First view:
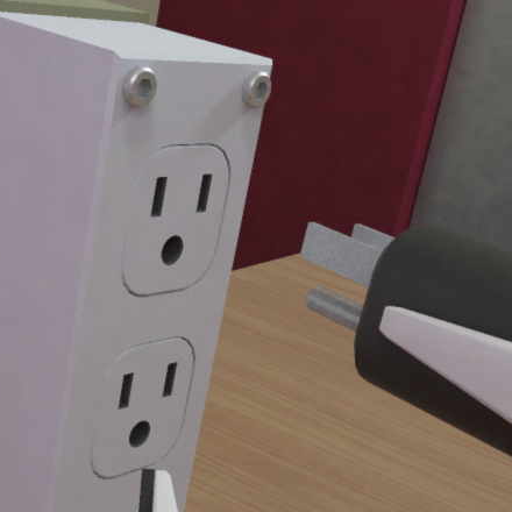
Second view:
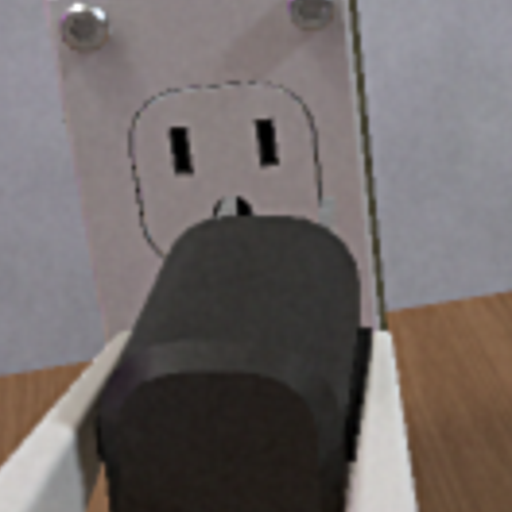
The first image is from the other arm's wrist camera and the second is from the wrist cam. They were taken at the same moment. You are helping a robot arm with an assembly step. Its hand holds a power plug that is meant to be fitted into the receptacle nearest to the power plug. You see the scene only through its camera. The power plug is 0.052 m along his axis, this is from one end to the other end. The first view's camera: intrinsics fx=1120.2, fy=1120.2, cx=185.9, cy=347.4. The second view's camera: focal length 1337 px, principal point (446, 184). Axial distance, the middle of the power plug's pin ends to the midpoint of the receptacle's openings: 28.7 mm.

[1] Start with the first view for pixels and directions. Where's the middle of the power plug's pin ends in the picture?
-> (321, 266)
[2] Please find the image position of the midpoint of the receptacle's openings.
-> (177, 221)
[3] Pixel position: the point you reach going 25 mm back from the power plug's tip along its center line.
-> (431, 315)
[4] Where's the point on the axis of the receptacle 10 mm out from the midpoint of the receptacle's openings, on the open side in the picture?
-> (216, 237)
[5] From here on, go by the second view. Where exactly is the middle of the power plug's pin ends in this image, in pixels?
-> (283, 253)
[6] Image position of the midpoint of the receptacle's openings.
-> (228, 178)
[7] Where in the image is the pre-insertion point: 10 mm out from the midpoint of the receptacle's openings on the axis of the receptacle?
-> (225, 203)
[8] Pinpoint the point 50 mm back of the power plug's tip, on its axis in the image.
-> (224, 468)
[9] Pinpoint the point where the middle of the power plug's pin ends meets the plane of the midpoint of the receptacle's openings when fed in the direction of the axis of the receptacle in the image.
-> (283, 175)
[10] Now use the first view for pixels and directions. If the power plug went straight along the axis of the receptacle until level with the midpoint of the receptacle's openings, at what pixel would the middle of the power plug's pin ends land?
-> (205, 219)
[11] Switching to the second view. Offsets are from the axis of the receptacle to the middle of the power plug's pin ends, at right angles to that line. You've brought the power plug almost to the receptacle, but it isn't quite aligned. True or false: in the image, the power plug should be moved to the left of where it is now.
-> True
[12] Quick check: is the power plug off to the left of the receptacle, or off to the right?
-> It's off to the right.
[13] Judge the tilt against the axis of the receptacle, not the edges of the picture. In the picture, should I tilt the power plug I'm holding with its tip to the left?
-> Yes
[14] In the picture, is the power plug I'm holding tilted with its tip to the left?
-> No
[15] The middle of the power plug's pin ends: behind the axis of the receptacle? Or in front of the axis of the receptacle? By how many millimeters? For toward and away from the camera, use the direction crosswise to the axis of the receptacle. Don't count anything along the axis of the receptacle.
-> in front, 1.1 mm
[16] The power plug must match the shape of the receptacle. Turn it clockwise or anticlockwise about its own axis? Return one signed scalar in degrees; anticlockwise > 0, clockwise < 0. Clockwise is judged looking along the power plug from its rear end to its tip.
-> +4
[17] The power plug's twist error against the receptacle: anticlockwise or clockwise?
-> The twist error is clockwise.
